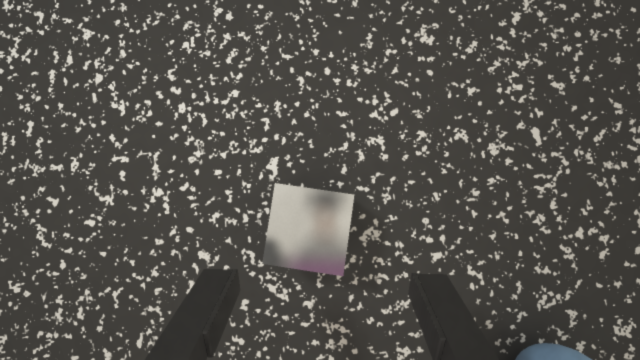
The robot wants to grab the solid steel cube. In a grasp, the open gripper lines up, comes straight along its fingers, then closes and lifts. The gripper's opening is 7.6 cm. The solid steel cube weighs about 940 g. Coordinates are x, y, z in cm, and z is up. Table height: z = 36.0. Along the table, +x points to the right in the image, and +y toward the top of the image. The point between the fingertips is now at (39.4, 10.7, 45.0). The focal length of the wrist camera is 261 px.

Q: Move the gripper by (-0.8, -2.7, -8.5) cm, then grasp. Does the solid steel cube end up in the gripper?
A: No.

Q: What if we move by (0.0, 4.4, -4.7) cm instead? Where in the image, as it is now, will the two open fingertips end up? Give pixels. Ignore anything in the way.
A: (265, 186) and (384, 188)

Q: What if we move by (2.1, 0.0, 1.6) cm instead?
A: (280, 292) and (479, 297)

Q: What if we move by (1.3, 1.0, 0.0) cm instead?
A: (267, 256) and (437, 260)

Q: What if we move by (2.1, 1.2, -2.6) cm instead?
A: (293, 242) and (431, 245)
